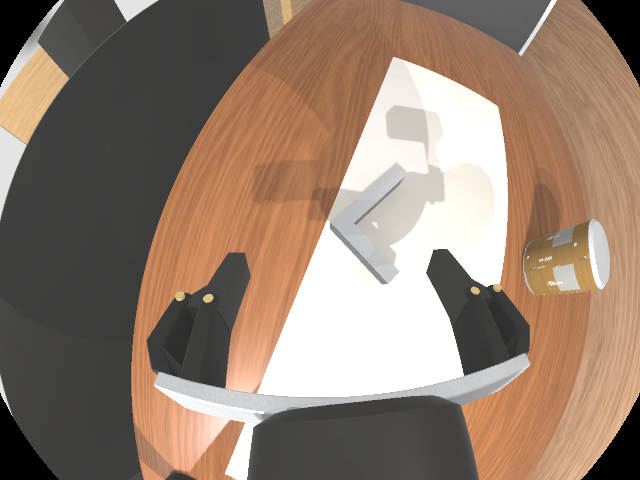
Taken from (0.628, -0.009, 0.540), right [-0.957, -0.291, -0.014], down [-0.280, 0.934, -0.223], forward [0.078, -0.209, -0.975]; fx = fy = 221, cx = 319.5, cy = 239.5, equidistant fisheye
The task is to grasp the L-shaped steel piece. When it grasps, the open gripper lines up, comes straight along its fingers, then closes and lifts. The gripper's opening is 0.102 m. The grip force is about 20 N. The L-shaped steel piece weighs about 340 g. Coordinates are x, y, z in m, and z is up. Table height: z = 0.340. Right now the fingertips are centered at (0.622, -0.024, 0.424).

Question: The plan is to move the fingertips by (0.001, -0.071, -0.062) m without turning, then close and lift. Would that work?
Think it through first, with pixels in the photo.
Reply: Open fingertips: (298, 195) and (409, 196)
Their height above the table: 0.022 m
Way in: clear.
The fingers overlap it by 0.006 m from their tips.
They meet a corner or a slope.
That's too steep for friction to hold.
Answer: No
